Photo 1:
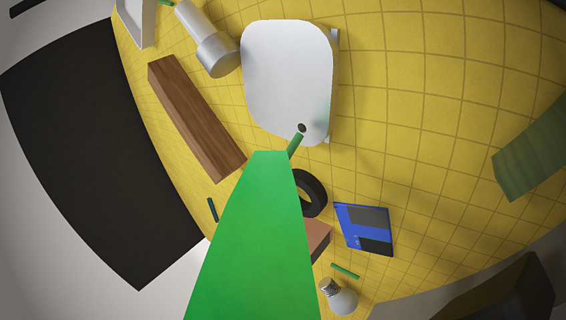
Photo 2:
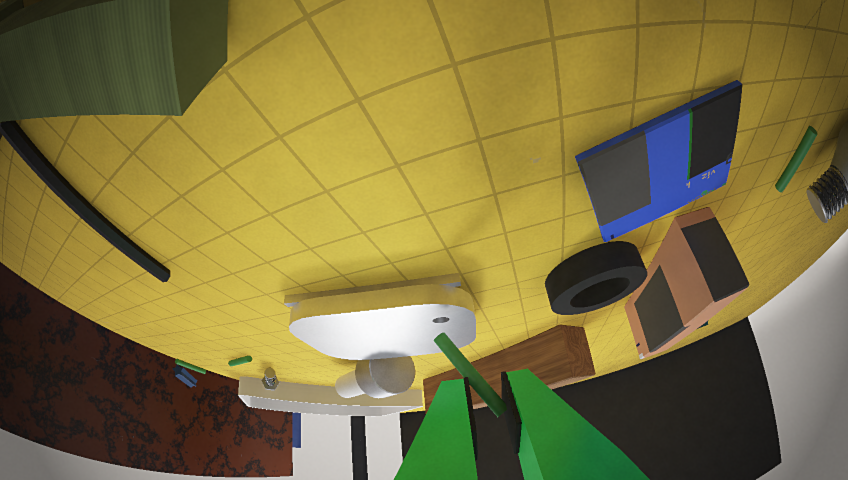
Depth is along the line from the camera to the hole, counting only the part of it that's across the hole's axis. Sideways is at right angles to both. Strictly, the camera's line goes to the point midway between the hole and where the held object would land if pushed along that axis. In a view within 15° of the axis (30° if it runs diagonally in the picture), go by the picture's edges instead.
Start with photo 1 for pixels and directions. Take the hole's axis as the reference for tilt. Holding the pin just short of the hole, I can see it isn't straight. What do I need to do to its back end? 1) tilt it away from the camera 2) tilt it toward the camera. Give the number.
2

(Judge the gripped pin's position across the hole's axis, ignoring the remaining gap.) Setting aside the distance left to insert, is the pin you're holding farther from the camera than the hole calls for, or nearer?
Nearer

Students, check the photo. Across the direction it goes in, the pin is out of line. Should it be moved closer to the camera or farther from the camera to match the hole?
Farther

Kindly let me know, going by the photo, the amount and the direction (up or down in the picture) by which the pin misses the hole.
Down, 2 mm

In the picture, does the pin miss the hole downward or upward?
It misses downward in the picture.

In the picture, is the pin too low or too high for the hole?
It's too low in the picture.

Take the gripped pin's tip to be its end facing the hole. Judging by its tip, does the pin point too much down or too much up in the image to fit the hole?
up

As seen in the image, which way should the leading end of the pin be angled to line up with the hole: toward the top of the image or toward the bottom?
bottom

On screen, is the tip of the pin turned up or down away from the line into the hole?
up
